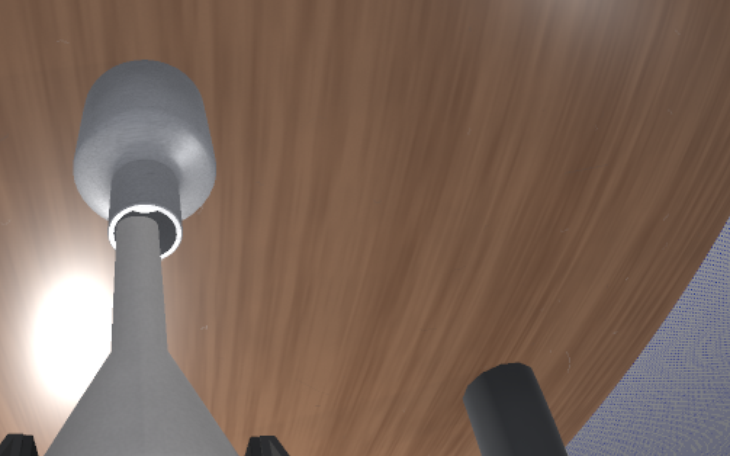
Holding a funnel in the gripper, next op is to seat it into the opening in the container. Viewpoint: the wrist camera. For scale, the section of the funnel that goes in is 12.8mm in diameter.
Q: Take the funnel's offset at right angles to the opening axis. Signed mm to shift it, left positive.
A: -2 mm

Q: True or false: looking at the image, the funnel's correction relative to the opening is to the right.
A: True

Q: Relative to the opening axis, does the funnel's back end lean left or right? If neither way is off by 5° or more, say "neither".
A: neither

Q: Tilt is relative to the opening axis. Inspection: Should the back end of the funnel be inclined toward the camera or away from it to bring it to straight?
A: The back end should be inclined 21° toward the camera.

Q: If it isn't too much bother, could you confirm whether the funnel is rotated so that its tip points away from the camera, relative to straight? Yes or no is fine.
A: No

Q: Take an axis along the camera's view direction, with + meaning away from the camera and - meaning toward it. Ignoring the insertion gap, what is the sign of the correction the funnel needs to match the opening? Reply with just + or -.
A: +

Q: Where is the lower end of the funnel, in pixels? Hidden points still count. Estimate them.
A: (137, 227)

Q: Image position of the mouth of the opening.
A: (145, 234)

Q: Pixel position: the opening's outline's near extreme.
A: (145, 208)

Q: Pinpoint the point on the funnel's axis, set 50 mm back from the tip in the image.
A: (140, 425)

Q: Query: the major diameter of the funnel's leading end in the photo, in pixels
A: 42 px

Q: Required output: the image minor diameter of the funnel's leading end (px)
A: 22 px

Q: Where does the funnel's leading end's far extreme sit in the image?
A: (137, 238)

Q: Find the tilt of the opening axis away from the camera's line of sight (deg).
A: 37°

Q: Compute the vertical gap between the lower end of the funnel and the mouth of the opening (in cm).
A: 1.2 cm

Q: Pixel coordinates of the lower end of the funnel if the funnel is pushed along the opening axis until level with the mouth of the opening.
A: (137, 201)

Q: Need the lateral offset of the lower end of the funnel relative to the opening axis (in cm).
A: 1.1 cm
